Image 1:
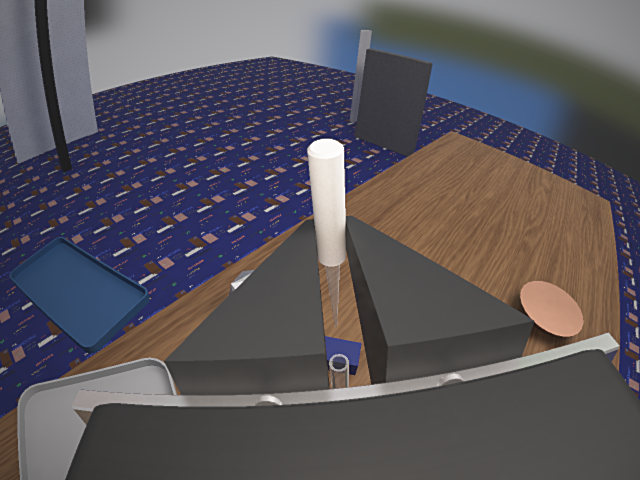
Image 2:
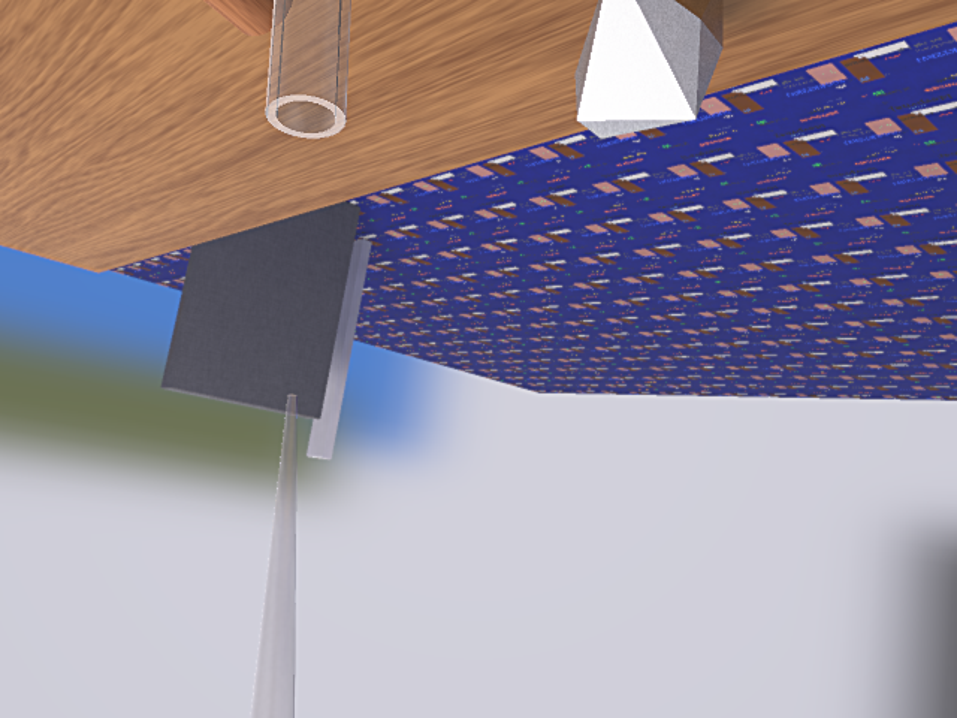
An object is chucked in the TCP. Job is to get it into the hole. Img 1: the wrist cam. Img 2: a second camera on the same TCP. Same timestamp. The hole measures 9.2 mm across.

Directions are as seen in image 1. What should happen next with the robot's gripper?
It's lined up and straight, so guide it straight in.

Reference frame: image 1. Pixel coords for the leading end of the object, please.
(335, 326)

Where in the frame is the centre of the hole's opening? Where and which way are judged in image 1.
(339, 362)

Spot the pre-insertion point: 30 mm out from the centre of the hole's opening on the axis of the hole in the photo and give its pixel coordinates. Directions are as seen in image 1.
(337, 338)

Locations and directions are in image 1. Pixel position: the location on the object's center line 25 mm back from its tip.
(334, 297)

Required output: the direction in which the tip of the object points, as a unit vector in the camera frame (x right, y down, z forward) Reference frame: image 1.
[0.06, 0.71, 0.70]

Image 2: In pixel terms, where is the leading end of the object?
(292, 395)

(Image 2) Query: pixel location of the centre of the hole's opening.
(306, 117)

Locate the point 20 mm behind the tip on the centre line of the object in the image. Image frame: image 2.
(283, 541)

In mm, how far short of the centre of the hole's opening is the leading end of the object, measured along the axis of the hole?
44.5 mm

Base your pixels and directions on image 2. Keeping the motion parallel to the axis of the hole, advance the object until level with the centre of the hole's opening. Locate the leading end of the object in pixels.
(309, 114)

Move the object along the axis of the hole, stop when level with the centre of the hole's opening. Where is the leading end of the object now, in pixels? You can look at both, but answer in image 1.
(338, 364)
